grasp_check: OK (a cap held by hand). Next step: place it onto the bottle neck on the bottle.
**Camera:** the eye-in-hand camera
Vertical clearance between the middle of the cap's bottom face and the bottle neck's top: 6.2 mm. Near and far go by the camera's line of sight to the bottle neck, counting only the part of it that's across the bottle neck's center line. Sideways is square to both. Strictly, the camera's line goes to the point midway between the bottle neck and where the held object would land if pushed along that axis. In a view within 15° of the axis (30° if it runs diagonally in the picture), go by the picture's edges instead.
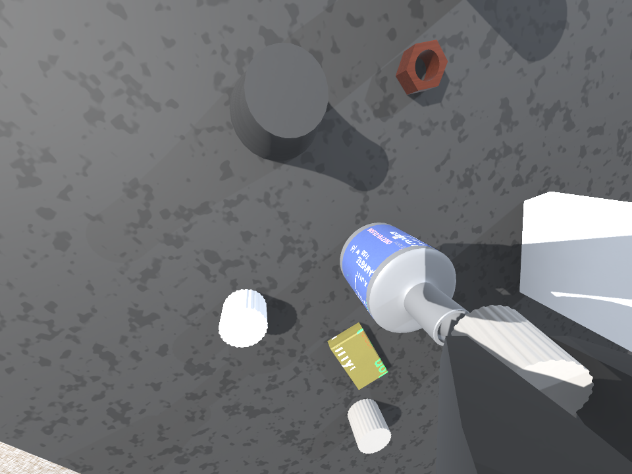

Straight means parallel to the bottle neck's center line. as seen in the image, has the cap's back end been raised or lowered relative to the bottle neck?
it's been lowered.

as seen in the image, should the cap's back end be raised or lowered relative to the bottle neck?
it should be raised.

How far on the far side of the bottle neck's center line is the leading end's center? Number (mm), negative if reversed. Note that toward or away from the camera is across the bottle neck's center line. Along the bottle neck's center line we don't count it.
+3.7

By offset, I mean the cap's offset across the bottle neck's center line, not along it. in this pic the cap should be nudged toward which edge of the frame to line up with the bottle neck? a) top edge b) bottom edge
b

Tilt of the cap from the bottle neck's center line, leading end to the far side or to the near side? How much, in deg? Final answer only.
8.8° to the far side

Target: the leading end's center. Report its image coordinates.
[487, 335]

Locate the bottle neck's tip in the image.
[453, 328]

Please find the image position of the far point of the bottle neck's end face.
[464, 337]

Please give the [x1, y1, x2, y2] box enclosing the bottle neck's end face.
[433, 309, 472, 346]

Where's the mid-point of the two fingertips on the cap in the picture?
[501, 346]

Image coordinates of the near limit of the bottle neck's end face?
[441, 318]

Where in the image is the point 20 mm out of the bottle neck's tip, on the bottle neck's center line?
[513, 382]

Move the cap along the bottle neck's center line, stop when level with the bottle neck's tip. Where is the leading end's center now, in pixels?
[470, 322]

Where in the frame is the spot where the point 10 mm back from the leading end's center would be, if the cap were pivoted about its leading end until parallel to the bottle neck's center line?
[519, 361]

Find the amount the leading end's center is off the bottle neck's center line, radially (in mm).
6.2
